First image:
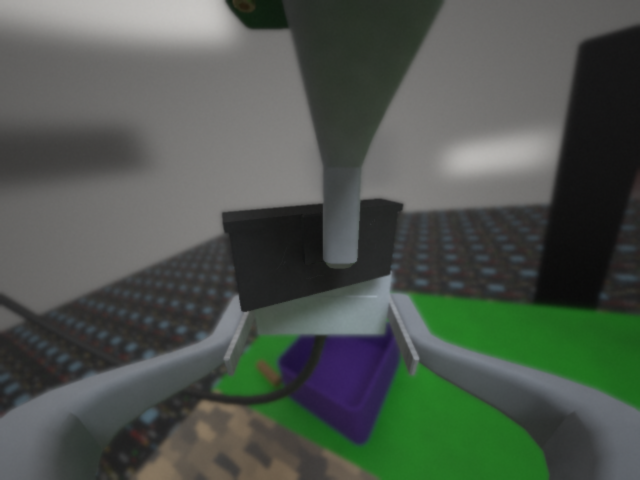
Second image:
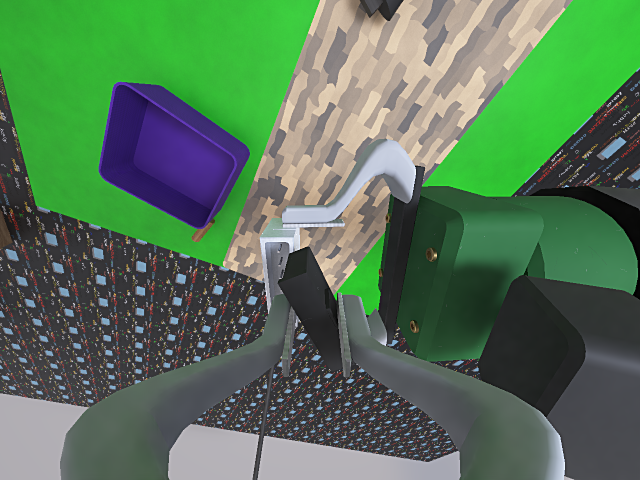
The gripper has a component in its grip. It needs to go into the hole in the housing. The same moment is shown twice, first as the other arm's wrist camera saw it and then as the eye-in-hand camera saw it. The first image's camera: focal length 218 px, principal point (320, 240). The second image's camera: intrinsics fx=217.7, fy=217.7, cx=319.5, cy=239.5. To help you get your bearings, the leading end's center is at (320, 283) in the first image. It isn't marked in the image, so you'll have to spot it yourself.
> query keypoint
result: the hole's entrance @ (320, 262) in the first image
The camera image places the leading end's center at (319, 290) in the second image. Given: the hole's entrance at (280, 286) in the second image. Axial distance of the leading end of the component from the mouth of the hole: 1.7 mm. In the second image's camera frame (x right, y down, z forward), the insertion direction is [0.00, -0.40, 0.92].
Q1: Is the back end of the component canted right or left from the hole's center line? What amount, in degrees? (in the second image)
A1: Right, 1°
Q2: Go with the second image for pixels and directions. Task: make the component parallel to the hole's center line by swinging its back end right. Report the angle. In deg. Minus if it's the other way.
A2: -1
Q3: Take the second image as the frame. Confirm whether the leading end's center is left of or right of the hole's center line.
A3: Right
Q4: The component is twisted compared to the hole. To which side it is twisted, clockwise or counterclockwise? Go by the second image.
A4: Counterclockwise
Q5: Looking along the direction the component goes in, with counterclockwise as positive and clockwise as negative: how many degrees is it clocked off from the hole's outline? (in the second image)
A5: 24°
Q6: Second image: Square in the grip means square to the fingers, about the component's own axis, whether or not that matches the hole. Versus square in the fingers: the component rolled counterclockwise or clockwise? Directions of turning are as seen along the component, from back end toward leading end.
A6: Counterclockwise
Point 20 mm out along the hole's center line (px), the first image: (320, 201)
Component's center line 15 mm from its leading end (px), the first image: (319, 227)
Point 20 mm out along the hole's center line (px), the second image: (270, 324)
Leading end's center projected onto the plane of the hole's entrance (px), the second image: (319, 287)
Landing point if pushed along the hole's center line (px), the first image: (320, 289)
